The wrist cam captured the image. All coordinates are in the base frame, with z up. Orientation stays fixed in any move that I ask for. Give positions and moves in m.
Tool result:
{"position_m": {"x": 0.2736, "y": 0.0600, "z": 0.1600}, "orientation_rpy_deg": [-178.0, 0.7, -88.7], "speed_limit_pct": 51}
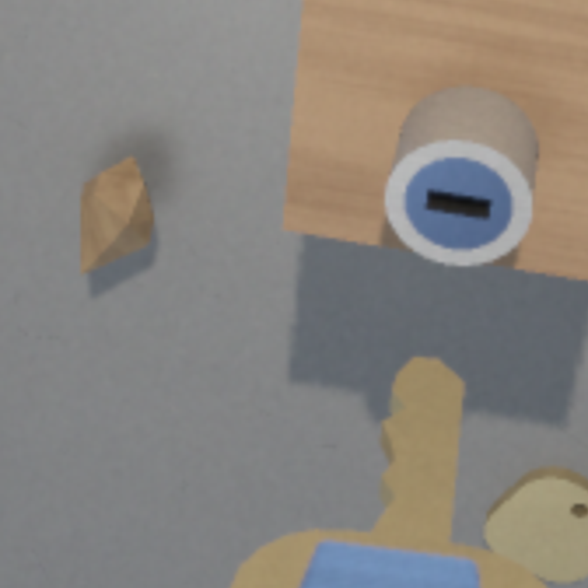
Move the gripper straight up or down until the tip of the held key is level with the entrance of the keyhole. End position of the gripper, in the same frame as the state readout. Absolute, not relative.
{"x": 0.2736, "y": 0.0600, "z": 0.1159}
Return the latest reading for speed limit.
51%
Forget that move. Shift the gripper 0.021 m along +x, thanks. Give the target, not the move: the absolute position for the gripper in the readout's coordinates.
{"x": 0.2946, "y": 0.0600, "z": 0.1600}
